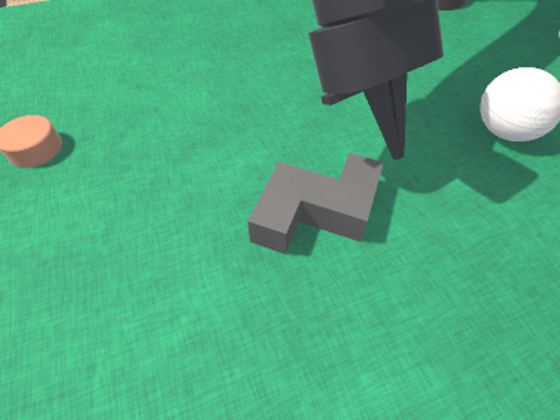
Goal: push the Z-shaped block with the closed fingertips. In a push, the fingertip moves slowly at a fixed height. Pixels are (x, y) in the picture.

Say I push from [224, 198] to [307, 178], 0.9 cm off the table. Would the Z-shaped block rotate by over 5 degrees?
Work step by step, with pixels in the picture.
In the picture, it goes mostly right.
The center of mass is at [318, 201].
The push's line passes above the center of mass.
Pushing right, above the center of mass, turns it clockwise.
Answer: Yes.
